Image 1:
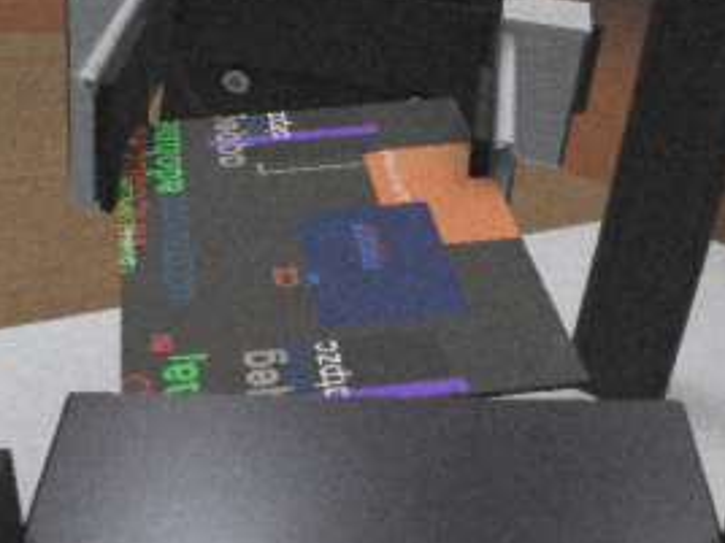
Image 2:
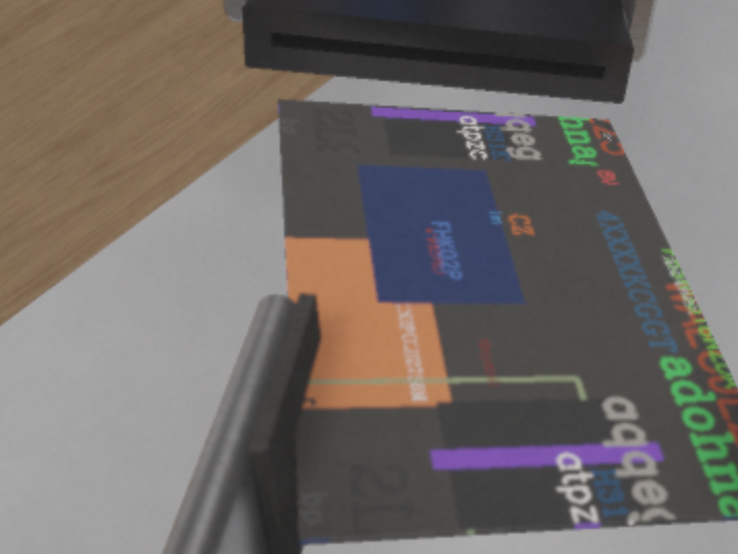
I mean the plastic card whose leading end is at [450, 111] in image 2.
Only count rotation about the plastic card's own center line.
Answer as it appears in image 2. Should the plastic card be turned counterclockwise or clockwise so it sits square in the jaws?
Counterclockwise

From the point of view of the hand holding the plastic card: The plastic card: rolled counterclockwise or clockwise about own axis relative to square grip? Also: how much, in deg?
9° clockwise

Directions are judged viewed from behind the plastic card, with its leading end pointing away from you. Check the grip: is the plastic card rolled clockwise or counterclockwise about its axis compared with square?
Clockwise

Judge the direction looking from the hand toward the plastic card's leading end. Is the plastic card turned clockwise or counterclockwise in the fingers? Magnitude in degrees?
9° clockwise
